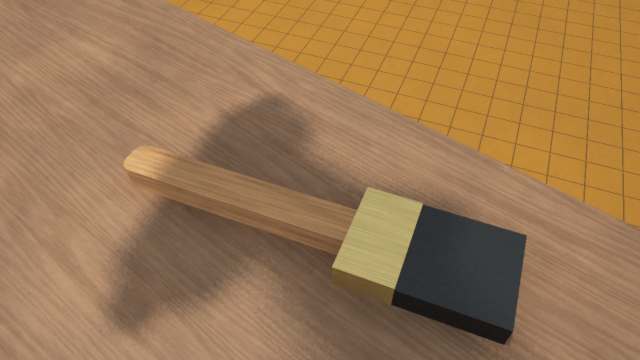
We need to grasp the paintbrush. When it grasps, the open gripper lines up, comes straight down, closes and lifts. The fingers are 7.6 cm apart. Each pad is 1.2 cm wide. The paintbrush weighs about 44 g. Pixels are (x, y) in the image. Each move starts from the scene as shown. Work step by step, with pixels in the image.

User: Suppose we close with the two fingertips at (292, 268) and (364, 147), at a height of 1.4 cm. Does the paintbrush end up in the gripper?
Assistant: Way in: clear.
Between the pads: nothing. They close 0.2 cm short of it.
Answer: No.

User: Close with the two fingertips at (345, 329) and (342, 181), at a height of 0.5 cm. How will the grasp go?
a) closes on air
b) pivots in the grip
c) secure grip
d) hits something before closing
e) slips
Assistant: Way in: clear.
The fingers overlap it by 0.8 cm from their tips.
Width at the pads: 3.8 cm
Once gripped, the pads press on it about 20° from head-on.
Weight: about 44 g
Center of mass: (344, 231), 0.7 cm horizontally from the middle of where it's gripped
The pads can hold that.
Answer: c

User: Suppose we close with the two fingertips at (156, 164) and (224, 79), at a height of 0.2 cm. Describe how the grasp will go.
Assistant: Way in: a finger hits the paintbrush at (141, 150).
Answer: A finger hits the paintbrush on the way in.
